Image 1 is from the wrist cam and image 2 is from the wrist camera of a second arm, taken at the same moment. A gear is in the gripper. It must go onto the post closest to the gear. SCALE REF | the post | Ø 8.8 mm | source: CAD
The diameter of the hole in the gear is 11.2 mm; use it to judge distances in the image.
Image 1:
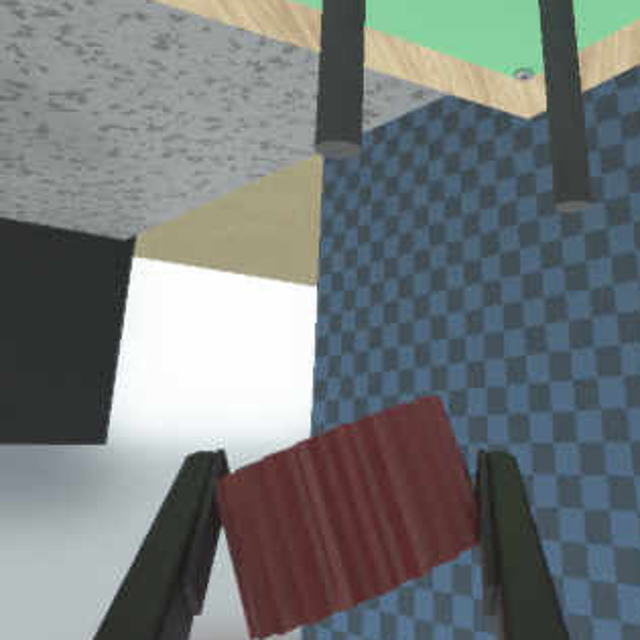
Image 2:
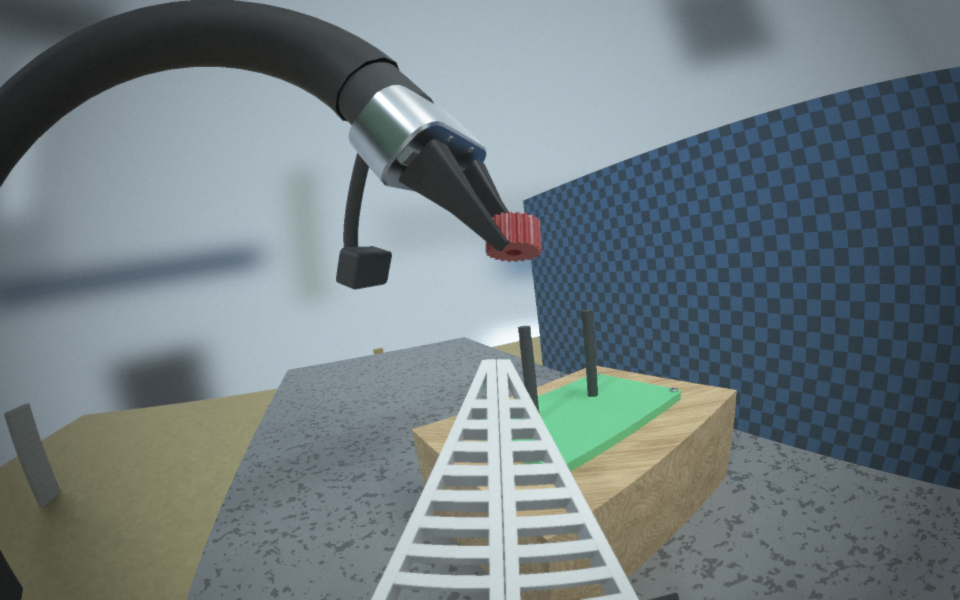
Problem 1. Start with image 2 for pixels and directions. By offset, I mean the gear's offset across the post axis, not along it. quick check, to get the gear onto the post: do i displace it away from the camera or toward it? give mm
toward the camera, 1.0 mm
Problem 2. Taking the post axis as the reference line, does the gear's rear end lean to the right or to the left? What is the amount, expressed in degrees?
5° right
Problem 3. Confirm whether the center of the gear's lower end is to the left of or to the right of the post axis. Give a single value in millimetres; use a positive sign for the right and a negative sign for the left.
-0.8
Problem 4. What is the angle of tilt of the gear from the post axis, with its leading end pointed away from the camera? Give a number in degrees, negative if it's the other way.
-20
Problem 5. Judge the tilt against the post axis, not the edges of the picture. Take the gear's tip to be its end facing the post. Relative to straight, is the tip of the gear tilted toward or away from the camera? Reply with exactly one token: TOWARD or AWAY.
TOWARD
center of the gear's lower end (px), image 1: [330, 439]
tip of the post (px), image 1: [338, 149]
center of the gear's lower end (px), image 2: [513, 252]
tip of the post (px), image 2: [524, 326]
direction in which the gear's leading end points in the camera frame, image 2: [0.00, 0.97, -0.24]
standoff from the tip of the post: 49.9 mm
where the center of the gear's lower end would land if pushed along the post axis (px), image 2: [522, 326]
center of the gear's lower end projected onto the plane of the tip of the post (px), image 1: [341, 147]
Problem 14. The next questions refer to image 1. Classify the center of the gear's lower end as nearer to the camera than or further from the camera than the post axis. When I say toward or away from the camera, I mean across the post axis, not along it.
nearer
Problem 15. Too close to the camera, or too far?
Too close.
